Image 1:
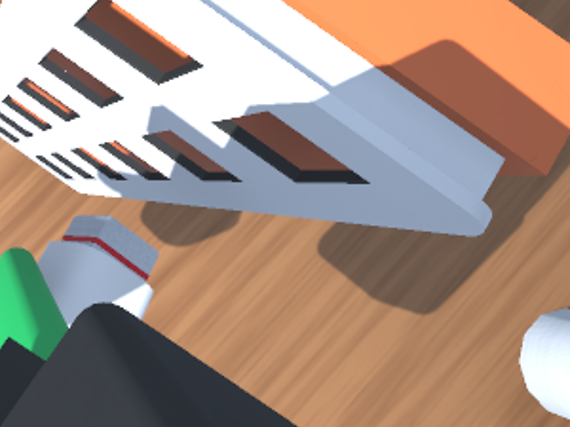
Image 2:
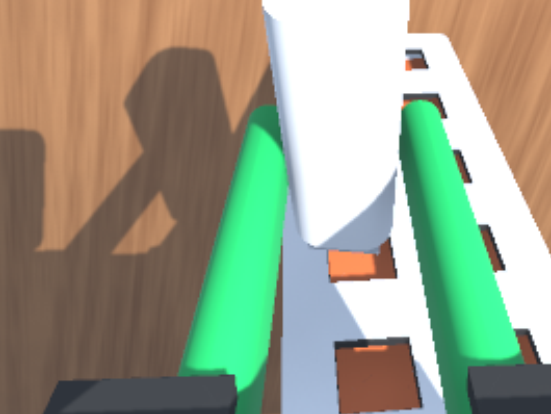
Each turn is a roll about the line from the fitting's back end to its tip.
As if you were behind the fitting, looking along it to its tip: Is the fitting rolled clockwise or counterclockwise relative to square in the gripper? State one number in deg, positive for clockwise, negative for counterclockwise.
7
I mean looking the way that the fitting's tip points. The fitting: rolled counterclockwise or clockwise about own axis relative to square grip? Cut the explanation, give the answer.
Clockwise
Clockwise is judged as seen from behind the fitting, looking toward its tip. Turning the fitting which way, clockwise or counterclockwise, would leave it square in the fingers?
Counterclockwise
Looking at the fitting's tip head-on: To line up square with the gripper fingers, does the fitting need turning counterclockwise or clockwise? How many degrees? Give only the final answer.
Clockwise, 7°
